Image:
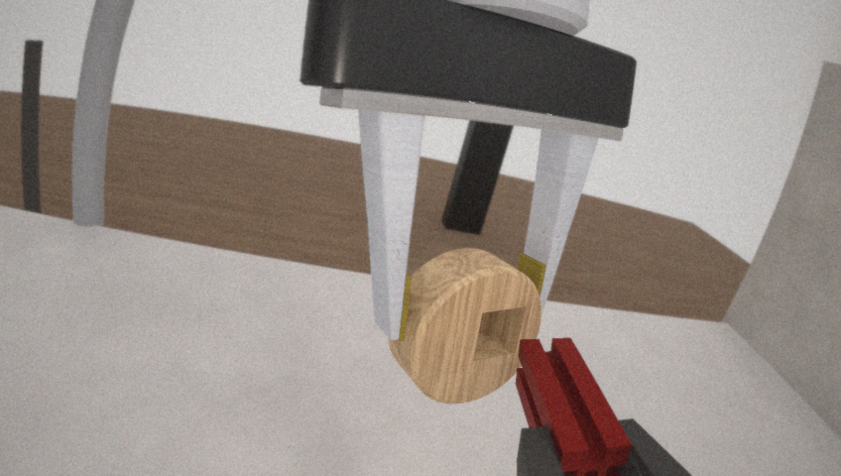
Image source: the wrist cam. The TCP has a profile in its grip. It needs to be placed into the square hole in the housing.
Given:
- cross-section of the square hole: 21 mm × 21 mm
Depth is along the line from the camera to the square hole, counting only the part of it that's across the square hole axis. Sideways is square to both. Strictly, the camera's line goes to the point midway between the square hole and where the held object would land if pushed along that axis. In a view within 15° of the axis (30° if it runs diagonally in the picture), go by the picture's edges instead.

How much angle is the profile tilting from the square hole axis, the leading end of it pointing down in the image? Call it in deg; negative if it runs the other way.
-15

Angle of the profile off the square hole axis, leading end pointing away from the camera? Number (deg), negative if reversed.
+23

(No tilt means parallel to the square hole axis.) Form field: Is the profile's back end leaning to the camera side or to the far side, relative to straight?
The back end leans 23° to the camera side.

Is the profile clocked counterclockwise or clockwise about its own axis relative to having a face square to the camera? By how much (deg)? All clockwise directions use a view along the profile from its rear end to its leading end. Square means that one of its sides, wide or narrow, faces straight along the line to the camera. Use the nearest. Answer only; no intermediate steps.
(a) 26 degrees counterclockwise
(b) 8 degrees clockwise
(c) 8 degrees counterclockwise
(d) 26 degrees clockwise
d

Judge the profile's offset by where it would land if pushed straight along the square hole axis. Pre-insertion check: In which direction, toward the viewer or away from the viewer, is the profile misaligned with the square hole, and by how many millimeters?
Away from the viewer, 14 mm

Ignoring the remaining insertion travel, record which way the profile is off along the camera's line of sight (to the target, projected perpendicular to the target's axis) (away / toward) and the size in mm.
Away, 14 mm

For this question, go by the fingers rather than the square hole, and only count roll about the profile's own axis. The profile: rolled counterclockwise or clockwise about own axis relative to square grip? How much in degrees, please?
0 degrees

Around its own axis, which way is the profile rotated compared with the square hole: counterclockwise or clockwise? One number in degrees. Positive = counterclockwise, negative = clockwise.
+7

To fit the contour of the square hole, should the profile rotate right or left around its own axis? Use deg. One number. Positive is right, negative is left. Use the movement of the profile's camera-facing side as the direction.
+7
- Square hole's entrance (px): (499, 334)
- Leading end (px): (542, 361)
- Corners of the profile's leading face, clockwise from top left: (519, 339), (570, 337), (564, 381), (515, 383)
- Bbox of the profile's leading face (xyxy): [515, 337, 570, 383]
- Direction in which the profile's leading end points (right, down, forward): [0.00, -0.28, 0.96]
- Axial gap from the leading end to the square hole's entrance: 14 mm
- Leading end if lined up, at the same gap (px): (522, 352)
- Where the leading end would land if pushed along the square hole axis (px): (520, 343)
